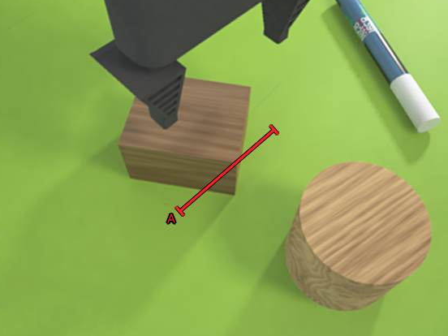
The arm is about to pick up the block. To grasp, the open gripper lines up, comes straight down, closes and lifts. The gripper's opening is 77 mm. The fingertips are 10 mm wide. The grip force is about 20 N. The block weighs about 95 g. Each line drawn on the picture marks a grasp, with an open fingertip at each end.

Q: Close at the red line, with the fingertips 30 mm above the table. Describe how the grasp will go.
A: It slips out as the fingers close.
